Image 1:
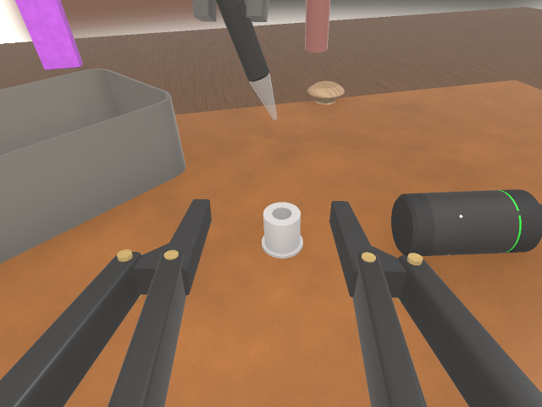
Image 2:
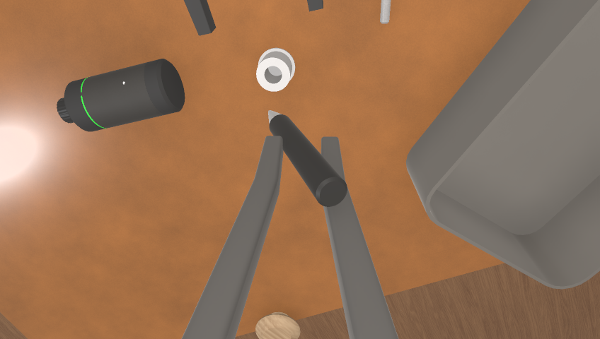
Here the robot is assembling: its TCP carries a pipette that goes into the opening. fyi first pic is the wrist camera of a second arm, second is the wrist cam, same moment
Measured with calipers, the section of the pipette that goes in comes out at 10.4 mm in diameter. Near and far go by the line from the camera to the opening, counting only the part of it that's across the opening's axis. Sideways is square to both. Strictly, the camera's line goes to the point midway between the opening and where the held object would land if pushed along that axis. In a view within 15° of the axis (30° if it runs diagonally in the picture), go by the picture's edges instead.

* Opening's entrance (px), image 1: (281, 213)
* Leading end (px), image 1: (275, 119)
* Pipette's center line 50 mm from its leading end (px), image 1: (234, 12)
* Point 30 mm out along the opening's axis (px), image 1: (281, 169)
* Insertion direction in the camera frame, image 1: [0.03, 0.79, 0.61]
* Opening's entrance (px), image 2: (273, 74)
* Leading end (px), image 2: (270, 112)
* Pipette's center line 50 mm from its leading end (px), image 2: (296, 146)
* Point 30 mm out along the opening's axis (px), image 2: (267, 87)
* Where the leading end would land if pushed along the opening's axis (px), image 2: (279, 85)
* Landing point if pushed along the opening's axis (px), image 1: (277, 205)
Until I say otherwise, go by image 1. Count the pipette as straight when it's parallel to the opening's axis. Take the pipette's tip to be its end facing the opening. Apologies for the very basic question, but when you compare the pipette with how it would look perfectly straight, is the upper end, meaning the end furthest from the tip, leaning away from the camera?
Yes
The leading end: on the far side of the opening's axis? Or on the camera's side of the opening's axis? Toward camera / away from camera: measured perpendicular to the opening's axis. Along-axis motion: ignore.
Far side
